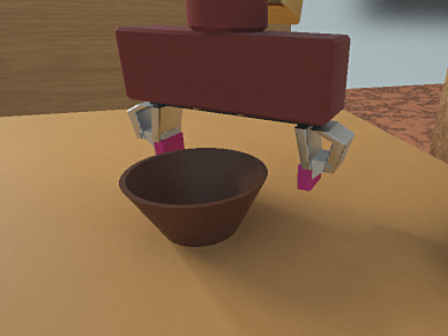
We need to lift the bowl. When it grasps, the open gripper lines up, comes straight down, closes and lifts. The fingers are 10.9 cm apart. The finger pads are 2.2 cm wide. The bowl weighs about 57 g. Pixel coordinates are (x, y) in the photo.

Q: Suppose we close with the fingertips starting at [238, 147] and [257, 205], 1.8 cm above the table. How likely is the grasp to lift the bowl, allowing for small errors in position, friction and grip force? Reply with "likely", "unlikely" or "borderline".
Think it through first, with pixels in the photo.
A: Way in: a finger hits the bowl at [264, 181].
Answer: unlikely
